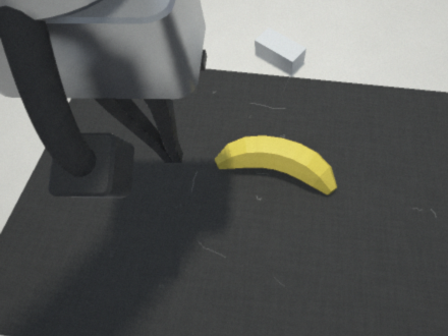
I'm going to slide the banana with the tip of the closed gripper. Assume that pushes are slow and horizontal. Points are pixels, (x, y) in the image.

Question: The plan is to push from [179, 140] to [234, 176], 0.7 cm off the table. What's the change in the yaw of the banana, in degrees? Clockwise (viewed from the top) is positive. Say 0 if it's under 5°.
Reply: -17
